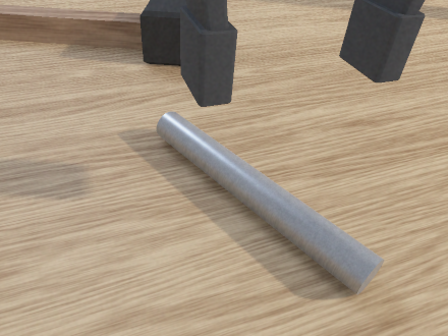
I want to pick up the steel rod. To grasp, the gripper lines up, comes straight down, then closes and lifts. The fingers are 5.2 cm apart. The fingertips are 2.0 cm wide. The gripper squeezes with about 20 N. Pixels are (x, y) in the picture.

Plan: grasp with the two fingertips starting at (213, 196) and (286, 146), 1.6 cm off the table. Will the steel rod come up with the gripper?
No
